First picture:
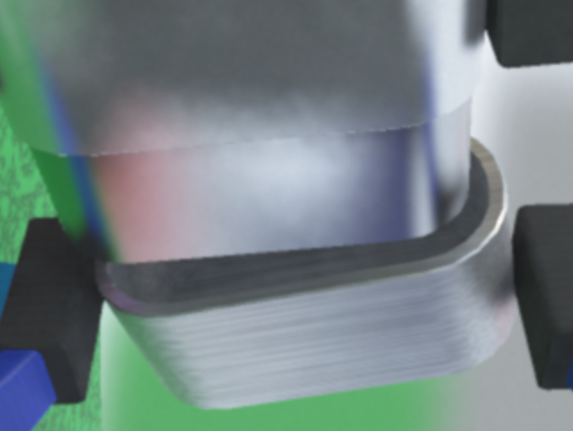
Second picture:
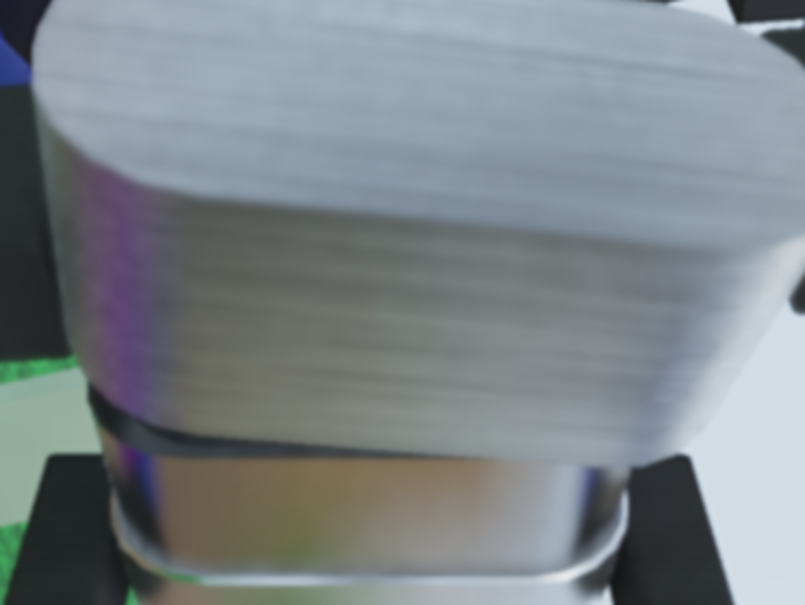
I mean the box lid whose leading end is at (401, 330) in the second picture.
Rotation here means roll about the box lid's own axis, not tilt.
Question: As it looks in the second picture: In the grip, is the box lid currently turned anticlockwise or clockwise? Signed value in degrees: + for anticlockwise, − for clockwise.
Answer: -1

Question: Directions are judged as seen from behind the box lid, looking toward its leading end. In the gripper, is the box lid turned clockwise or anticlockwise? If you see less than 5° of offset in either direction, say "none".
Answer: none

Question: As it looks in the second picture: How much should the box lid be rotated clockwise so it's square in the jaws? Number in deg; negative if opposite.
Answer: -1
